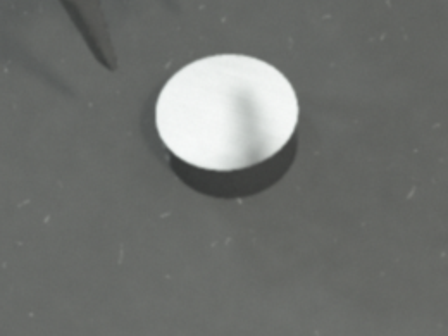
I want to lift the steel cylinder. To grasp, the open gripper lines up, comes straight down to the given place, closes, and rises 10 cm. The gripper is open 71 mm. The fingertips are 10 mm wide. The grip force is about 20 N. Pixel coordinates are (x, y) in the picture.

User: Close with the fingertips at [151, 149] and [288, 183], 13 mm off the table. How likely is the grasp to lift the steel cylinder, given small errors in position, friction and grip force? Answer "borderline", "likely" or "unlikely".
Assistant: unlikely
